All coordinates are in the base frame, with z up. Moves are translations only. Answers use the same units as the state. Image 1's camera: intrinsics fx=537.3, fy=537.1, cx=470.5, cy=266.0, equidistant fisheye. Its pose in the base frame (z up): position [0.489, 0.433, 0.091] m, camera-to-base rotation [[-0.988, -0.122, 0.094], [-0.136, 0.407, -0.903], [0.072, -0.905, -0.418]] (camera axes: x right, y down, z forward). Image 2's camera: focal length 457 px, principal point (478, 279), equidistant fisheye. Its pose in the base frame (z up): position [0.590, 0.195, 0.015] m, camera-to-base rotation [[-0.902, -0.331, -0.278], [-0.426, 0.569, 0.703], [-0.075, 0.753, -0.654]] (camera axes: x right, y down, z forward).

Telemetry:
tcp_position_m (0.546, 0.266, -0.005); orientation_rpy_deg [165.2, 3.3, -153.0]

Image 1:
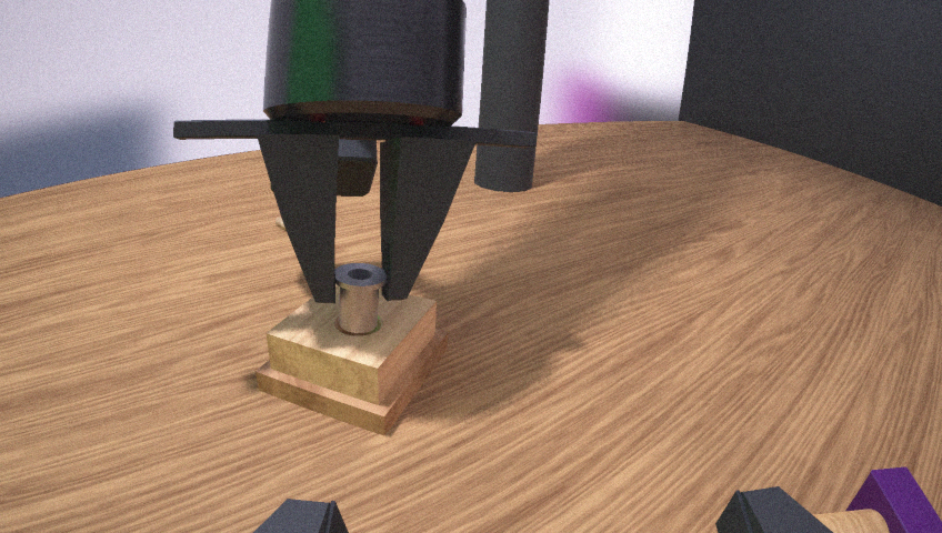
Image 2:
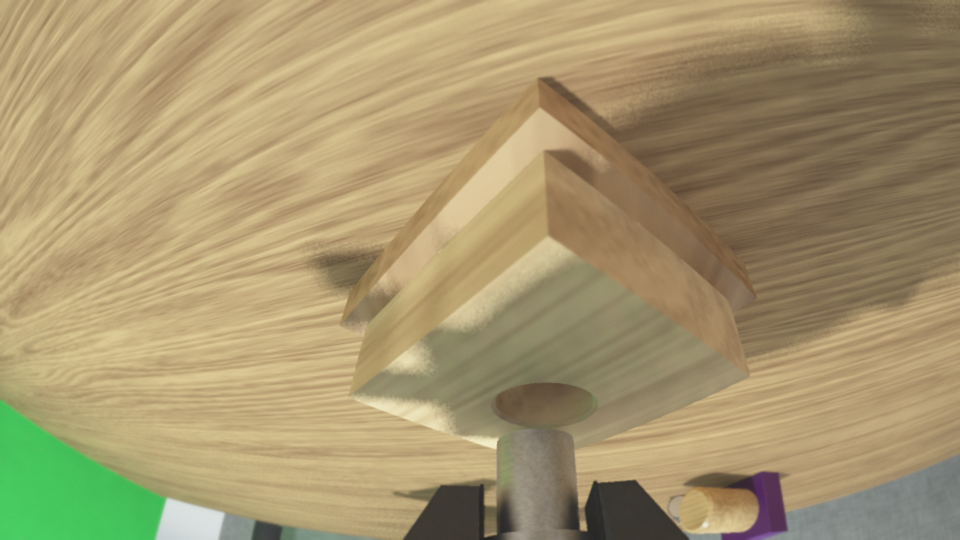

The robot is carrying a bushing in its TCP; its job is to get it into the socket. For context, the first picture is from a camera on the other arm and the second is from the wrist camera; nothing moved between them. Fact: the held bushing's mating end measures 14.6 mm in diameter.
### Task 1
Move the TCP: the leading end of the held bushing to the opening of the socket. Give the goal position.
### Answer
(0.548, 0.259, -0.009)
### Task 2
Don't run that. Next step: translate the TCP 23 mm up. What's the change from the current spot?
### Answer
(0.000, 0.000, 0.023)
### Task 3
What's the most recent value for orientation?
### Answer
[165.2, 3.3, -153.0]
